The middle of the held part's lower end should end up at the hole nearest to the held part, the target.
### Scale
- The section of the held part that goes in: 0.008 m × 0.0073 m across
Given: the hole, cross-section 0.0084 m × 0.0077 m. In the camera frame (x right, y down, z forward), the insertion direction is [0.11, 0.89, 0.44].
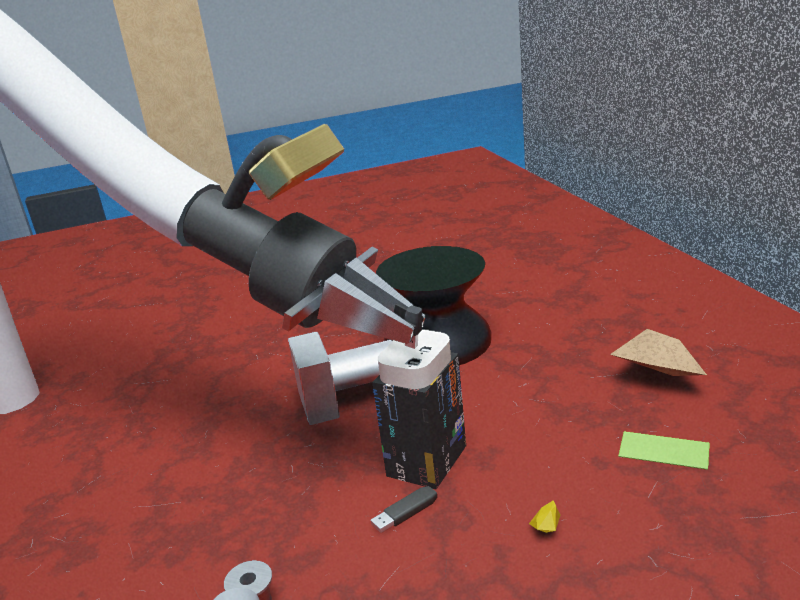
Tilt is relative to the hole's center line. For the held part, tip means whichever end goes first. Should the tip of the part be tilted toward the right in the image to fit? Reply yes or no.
yes
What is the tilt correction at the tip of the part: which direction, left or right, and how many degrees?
Right, 8°
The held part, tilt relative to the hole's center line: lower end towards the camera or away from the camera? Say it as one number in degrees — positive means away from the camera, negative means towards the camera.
+7
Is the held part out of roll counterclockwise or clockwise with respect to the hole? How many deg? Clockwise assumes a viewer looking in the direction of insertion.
Unclear from this view: probably between 16° clockwise and 25° counterclockwise. A closer look or another angle would help.
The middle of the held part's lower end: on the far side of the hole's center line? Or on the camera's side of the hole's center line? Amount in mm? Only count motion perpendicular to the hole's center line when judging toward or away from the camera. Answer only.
0.9 mm to the camera's side
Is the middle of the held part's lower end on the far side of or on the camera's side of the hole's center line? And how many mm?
0.9 mm to the camera's side
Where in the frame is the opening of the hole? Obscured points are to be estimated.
(414, 361)
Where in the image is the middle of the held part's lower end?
(412, 345)
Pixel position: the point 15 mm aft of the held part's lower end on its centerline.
(413, 327)
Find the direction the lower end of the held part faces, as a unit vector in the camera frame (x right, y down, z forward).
[-0.04, 0.84, 0.54]
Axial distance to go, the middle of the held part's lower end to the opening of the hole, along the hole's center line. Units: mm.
14.2 mm
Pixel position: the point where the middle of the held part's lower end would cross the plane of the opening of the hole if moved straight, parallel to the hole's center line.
(414, 362)
